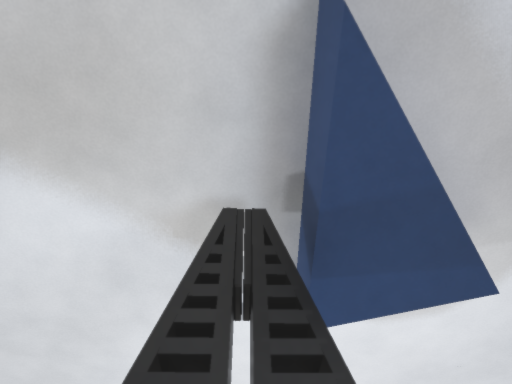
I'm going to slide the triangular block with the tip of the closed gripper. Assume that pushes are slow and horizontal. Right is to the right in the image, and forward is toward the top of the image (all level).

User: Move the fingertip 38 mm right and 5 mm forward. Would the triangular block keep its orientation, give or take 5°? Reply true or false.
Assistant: true
